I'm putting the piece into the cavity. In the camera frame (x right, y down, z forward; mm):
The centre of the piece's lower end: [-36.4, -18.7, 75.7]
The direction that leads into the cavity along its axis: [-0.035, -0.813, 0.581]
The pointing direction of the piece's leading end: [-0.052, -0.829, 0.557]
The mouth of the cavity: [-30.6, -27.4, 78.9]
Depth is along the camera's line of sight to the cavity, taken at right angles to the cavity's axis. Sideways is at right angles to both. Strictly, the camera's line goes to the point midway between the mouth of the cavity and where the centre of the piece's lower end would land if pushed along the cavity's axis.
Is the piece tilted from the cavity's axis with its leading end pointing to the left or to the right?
left
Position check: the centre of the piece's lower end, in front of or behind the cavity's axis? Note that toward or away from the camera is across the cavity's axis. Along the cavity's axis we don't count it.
behind
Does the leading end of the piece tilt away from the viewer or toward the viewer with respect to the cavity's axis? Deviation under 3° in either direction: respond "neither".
neither
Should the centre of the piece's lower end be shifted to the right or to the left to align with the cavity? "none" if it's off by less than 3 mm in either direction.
right
